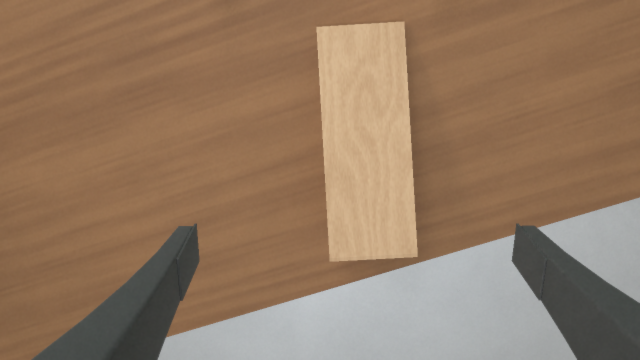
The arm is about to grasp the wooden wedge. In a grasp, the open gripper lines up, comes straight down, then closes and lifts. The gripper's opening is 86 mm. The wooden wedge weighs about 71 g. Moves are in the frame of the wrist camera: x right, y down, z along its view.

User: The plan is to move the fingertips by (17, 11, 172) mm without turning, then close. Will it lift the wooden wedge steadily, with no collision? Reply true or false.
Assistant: true

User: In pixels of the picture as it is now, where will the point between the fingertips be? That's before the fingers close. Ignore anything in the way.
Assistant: (366, 228)

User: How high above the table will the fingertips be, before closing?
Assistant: 4 mm

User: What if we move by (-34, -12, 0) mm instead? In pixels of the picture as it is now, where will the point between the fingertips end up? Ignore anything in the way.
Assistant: (230, 196)

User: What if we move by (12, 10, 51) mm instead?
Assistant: (381, 255)

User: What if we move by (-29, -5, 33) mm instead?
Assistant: (263, 217)

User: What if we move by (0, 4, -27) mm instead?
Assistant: (363, 274)

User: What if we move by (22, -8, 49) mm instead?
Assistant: (408, 204)

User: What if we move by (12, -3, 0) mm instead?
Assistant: (400, 232)

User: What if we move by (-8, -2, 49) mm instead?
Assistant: (326, 223)

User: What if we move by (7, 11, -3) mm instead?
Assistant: (382, 283)
